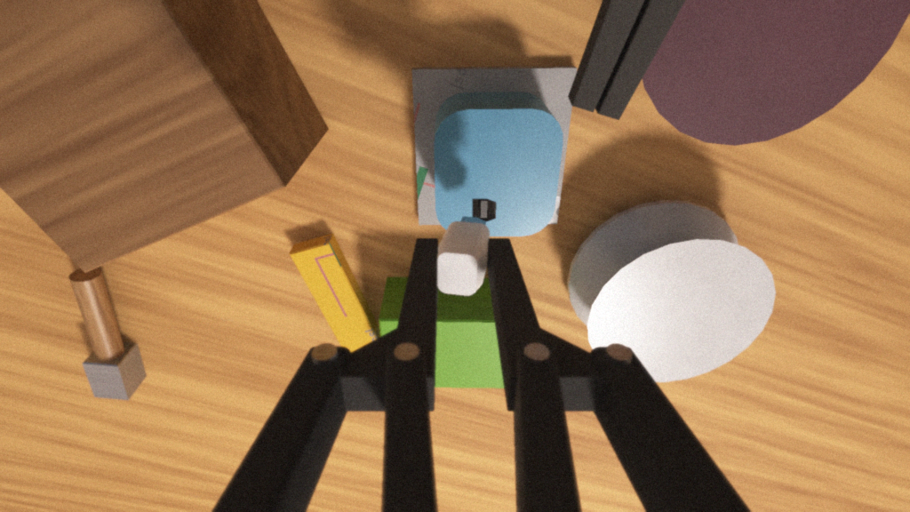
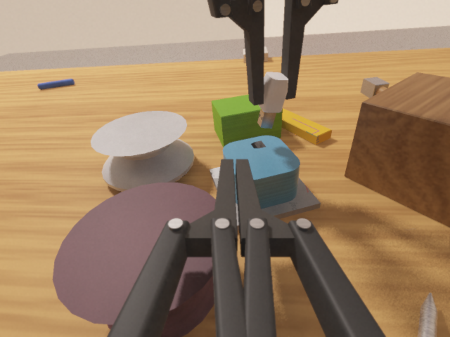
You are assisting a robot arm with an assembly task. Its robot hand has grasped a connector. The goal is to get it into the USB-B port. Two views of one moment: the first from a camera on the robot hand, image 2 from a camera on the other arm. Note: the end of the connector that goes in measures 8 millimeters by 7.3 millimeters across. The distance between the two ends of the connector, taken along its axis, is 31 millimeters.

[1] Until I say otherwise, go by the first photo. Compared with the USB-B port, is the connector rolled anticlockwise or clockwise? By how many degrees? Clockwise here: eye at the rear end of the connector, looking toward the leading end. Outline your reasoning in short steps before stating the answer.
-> Across its leading end, its midline runs from (462, 227) to (485, 229)
Matched to the USB-B port, that would run from (462, 228) to (485, 229)
So it's rolled about 1° clockwise
=> 1 degree clockwise
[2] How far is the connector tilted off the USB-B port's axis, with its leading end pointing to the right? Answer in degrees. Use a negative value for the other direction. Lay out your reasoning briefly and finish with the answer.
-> Leading end at (474, 228)
30 mm back along its center line: (457, 272)
If it were straight, that would be at (480, 283)
The difference has a component of 20.6 px to the left
At about 3.9 px/mm, that's 20.6 / 3.9 = 5.3 mm
Its rear end leans asin(5.3 / 30) = 10° that way, so its leading end points to the right
=> 10
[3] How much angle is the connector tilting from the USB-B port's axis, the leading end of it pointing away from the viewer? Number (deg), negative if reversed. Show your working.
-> Leading end at (474, 228)
30 mm back along its center line: (457, 272)
If it were straight, that would be at (480, 283)
The difference has a component of 12.6 px toward the viewer
At about 3.23 px/mm, that's 12.6 / 3.23 = 3.9 mm
Its rear end leans asin(3.9 / 30) = 7° that way, so its leading end points away from the viewer
=> 7
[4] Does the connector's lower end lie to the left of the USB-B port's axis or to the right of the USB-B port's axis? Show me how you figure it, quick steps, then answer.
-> Leading end at (474, 228), USB-B port at (484, 210)
Gap along the axis ≈ 13.7 mm
Pushed straight in, it lands at (472, 209)
Its miss has a component of 11.9 px to the left
Scale that way ≈ 2.97 px/mm
Offset = 11.9 / 2.97 = 4.0 mm
=> left
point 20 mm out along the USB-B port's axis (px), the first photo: (488, 239)
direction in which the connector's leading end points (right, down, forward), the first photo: [0.19, -0.42, 0.89]
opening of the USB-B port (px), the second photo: (257, 144)
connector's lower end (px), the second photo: (264, 125)
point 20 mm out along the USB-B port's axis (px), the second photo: (257, 116)
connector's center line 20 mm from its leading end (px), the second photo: (272, 94)
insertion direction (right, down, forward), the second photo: [0.08, 0.81, 0.59]
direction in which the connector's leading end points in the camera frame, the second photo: [-0.14, 0.77, 0.62]
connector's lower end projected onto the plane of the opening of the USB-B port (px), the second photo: (264, 143)
